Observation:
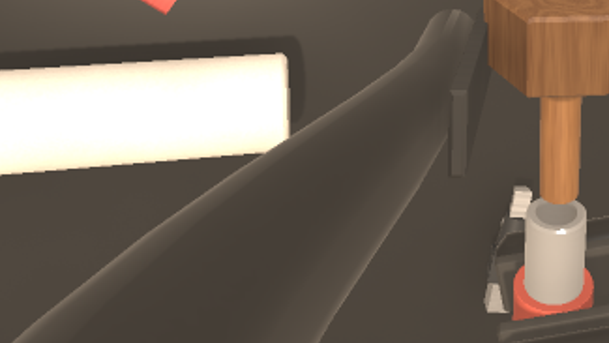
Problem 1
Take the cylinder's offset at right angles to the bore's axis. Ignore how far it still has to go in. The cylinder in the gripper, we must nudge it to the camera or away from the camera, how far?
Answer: To the camera, 3.5 mm.
